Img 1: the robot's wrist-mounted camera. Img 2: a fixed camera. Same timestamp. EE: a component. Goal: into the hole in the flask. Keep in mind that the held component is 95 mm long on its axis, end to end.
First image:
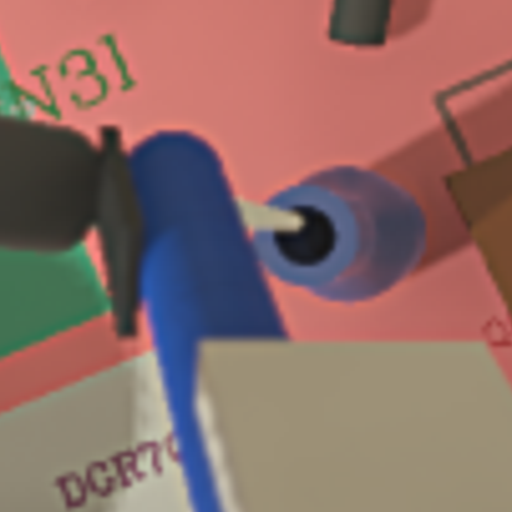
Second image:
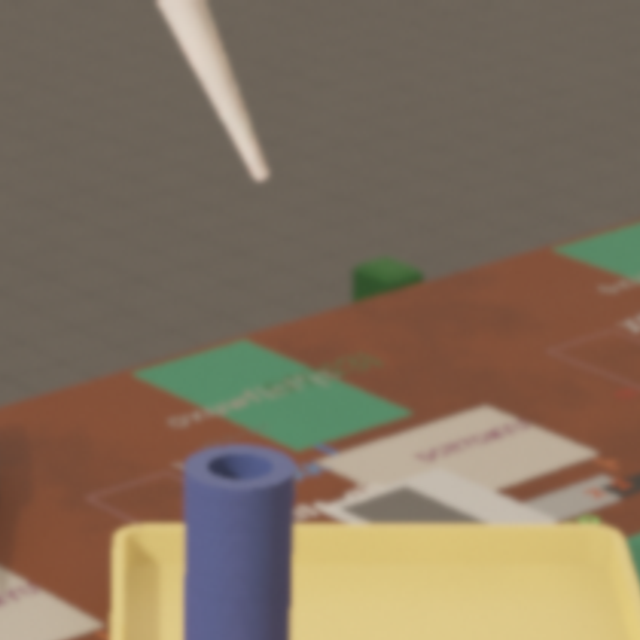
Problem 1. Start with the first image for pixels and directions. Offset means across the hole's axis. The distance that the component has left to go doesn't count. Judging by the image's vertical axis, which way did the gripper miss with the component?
Up
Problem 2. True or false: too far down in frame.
False
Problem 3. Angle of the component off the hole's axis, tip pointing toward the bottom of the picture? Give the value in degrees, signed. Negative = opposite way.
4
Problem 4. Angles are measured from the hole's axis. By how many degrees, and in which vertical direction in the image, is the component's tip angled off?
4° down
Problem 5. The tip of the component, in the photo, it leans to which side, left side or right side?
right
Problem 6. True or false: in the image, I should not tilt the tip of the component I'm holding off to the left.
False
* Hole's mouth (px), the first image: [305, 235]
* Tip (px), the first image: [295, 221]
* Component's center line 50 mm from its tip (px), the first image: [46, 187]
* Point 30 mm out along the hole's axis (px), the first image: [282, 236]
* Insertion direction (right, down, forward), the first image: [0.31, 0.08, 0.95]
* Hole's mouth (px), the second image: [240, 466]
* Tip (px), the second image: [262, 176]
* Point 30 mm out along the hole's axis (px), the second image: [243, 259]
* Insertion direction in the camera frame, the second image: [0.01, 0.85, 0.52]
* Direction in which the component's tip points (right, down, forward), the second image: [0.43, 0.77, 0.47]
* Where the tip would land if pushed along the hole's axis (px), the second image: [256, 459]
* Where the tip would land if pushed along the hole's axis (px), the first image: [323, 222]
